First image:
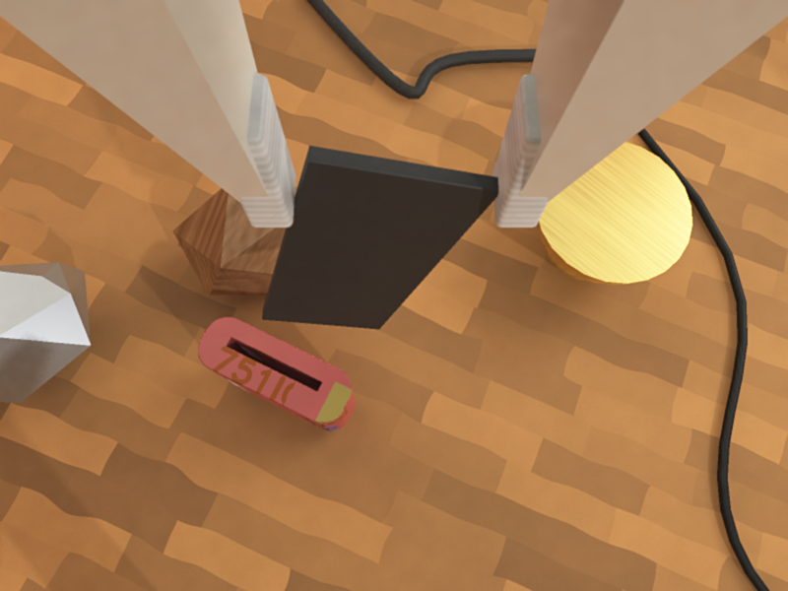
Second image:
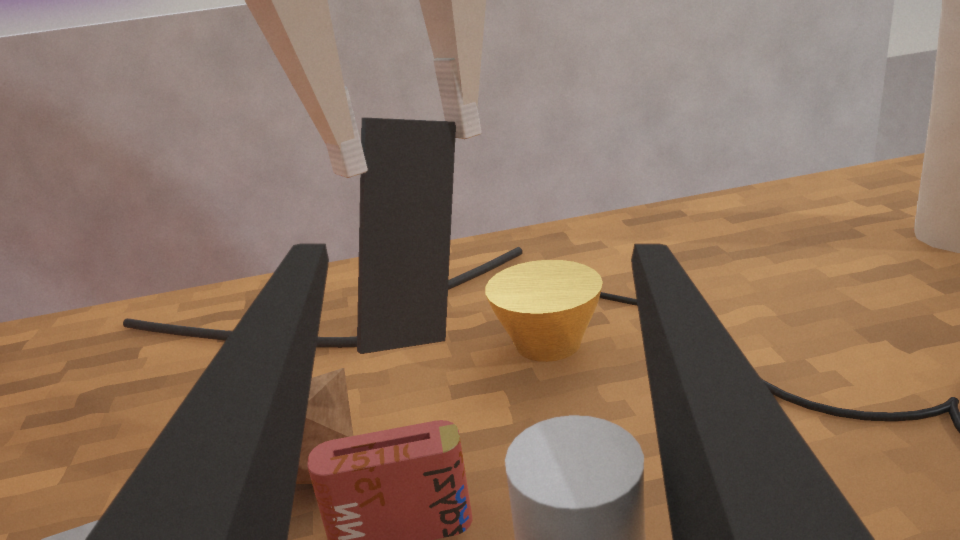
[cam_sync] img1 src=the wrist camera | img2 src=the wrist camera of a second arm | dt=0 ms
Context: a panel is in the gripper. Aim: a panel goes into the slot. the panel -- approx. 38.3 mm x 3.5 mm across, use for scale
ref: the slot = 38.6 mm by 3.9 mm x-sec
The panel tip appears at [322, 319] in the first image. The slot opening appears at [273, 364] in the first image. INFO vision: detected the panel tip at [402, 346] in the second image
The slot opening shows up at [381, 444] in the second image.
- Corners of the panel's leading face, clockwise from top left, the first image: [262, 309], [379, 319], [379, 329], [261, 319]
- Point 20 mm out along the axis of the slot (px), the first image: [264, 353]
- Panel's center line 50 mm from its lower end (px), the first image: [359, 255]
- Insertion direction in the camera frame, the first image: [-0.03, 0.29, 0.96]
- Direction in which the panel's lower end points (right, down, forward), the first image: [-0.29, 0.36, 0.89]
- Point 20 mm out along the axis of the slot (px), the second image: [372, 403]
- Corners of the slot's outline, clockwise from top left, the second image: [333, 450], [429, 432], [429, 438], [332, 456]
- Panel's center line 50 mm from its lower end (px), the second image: [406, 223]
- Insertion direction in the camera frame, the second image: [0.11, 0.90, 0.43]
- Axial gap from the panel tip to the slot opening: 32.8 mm
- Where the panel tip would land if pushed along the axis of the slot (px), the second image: [414, 412]
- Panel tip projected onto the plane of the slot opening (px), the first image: [329, 341]
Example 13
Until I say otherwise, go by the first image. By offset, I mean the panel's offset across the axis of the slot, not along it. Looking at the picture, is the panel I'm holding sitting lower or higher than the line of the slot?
higher
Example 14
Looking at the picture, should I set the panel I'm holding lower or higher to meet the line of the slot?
lower
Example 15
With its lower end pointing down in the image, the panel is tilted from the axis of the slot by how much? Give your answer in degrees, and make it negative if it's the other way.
5
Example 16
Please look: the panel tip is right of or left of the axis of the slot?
Right
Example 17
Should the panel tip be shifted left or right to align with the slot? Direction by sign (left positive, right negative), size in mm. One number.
20.4
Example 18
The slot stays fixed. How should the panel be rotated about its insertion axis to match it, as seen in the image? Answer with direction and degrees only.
clockwise 26 degrees
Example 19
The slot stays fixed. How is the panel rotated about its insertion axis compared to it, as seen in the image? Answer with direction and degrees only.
counterclockwise 26 degrees
